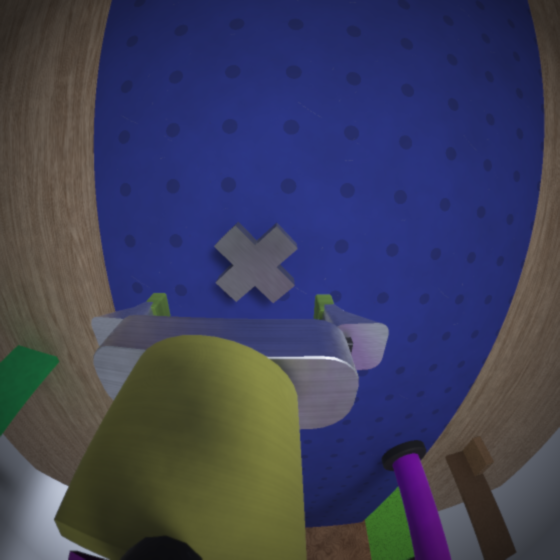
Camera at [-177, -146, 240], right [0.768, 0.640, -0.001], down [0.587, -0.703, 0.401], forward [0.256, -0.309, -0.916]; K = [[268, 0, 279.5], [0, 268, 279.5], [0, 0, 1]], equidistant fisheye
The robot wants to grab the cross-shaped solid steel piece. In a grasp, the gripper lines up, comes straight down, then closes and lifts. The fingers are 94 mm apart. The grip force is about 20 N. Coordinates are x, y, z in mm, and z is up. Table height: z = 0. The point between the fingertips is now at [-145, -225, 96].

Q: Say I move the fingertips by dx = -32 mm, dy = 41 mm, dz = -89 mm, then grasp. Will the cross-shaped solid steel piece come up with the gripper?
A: No

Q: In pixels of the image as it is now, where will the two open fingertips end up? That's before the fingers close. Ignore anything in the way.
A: [200, 205] and [306, 203]

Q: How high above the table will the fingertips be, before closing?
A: 7 mm

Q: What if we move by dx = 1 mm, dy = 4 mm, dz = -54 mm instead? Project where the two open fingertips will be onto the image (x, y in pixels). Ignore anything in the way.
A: [195, 271] and [310, 271]

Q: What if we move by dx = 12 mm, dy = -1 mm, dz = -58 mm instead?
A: [204, 280] and [316, 281]

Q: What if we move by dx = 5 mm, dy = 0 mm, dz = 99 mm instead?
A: [101, 433] and [353, 455]

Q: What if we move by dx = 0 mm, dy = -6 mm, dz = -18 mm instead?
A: [173, 299] and [304, 300]
